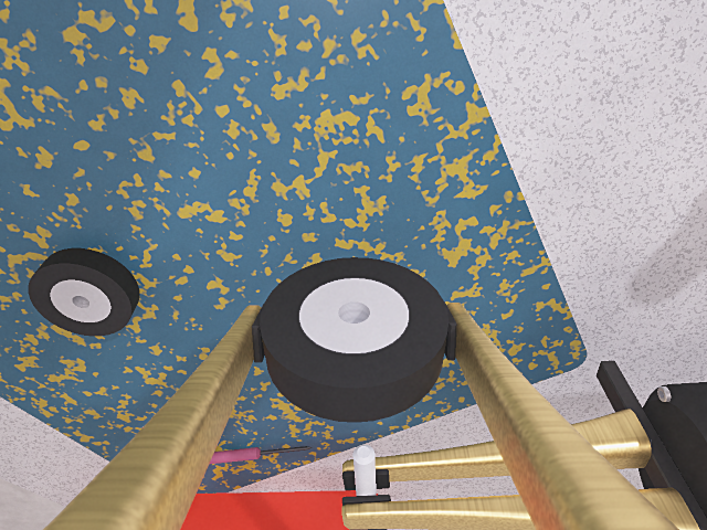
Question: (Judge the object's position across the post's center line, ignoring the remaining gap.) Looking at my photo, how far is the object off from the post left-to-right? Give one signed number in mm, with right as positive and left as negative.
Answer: -0.8 mm
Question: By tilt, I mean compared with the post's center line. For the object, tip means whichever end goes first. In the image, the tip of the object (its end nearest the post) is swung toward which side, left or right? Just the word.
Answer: left
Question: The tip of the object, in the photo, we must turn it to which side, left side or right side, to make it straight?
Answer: right
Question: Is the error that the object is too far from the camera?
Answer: Yes
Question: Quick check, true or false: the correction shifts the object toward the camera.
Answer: True
